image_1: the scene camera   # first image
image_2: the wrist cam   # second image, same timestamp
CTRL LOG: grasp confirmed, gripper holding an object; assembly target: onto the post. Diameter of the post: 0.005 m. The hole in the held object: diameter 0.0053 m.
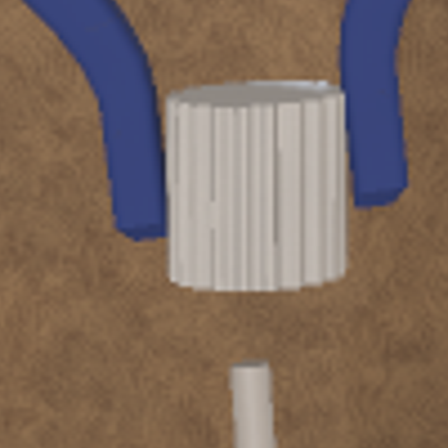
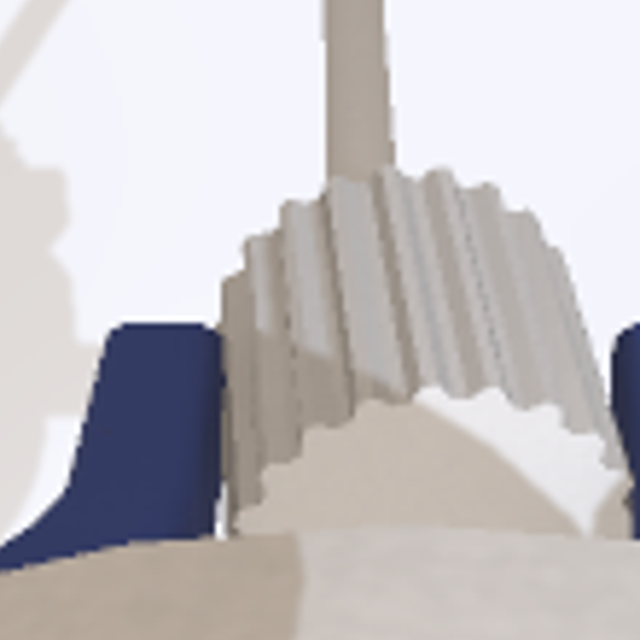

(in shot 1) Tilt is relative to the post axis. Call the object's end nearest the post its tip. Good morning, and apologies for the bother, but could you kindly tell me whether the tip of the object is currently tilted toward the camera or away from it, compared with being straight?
Away
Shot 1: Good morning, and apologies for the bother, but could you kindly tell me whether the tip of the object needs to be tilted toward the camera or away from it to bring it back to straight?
Toward
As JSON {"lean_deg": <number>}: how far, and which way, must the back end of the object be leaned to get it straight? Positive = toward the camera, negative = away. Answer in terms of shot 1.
{"lean_deg": -3}
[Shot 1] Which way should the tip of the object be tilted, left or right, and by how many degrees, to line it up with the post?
Right, 3 degrees
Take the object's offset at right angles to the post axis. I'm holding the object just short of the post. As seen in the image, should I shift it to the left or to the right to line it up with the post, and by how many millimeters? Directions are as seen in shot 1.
To the left, 1.7 mm
